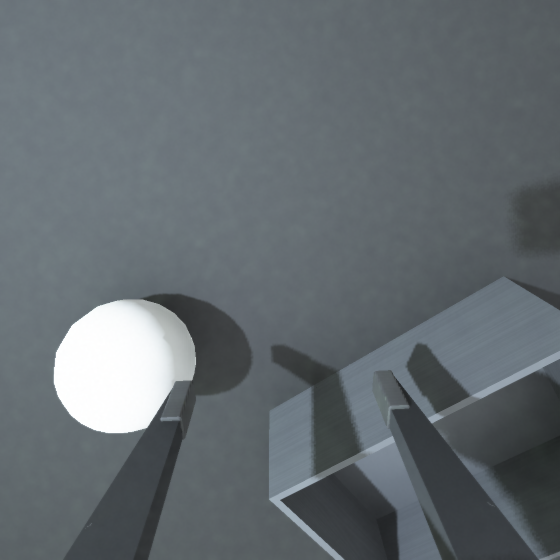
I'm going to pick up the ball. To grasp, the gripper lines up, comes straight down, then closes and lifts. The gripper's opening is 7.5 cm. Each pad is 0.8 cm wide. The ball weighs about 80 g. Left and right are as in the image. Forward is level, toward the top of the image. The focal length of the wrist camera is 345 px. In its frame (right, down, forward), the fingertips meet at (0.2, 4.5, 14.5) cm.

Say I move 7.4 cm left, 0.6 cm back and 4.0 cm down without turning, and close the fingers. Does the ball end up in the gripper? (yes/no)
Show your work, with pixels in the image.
Open fingertips: (70, 350) and (212, 343)
Their height above the table: 1.9 cm
Way in: clear.
The fingers overlap it by 4.4 cm from their tips.
Width at the pads: 6.3 cm
Once gripped, the pads press on it head-on.
Weight: about 80 g
Center of mass: (130, 363), 0.1 cm horizontally from the middle of where it's gripped
The pads can hold that.
Answer: yes

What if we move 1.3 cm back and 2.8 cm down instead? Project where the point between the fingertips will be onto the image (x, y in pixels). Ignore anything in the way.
(281, 369)

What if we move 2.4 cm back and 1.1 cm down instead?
(282, 409)
